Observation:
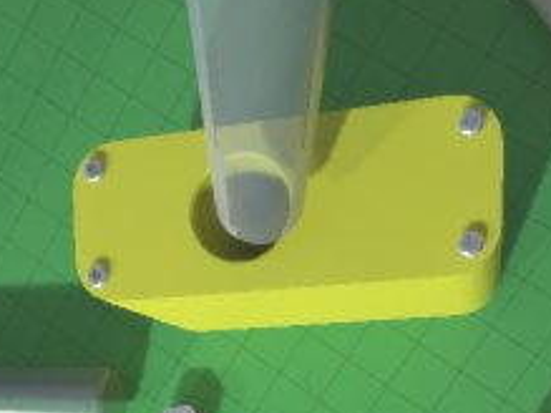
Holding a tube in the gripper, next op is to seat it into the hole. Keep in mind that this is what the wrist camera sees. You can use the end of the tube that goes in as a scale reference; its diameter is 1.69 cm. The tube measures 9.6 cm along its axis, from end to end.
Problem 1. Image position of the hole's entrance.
(240, 208)
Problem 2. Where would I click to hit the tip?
(259, 201)
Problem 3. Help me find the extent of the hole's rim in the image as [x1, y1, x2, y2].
[192, 155, 289, 260]
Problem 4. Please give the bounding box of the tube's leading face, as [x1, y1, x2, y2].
[220, 161, 299, 240]
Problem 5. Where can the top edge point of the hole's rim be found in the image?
(240, 155)
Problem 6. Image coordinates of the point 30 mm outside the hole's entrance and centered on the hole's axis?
(187, 160)
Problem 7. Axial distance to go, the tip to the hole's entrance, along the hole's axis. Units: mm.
7 mm
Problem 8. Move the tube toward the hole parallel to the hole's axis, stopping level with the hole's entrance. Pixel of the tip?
(269, 211)
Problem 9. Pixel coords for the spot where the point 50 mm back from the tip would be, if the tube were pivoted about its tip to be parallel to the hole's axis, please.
(157, 98)
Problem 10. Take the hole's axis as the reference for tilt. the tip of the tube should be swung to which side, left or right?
right
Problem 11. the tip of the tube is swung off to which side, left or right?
left
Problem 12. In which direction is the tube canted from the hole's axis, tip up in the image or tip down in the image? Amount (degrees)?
down, 5 degrees
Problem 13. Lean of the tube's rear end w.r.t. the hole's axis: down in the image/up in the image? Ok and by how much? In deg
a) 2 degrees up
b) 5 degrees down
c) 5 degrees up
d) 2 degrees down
c
